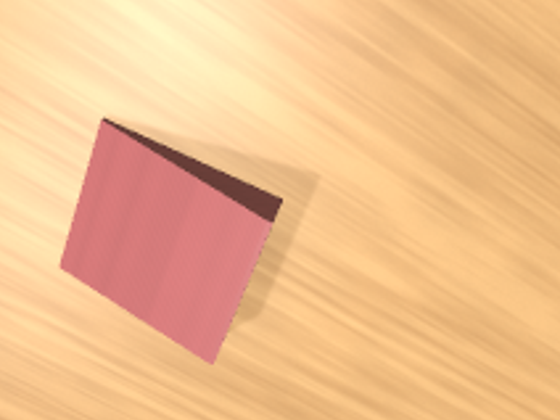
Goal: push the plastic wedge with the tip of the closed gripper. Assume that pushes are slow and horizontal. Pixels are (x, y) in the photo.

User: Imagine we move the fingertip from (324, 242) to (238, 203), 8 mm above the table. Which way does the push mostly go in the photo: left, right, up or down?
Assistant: left

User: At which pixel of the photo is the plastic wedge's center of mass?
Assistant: (186, 251)

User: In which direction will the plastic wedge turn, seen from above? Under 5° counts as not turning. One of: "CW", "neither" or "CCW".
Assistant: CCW
